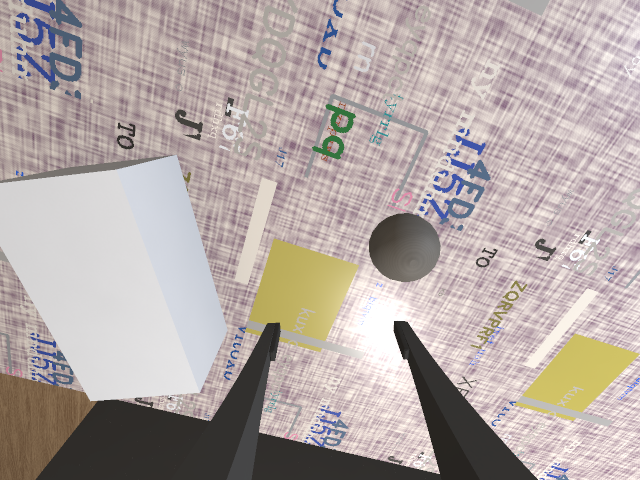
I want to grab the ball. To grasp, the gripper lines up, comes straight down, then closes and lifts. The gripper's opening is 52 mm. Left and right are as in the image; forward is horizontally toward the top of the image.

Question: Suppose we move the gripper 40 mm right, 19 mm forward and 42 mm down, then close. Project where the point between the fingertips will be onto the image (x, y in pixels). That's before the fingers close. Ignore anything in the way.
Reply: (404, 250)

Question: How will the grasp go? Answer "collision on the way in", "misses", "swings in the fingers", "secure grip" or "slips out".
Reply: secure grip
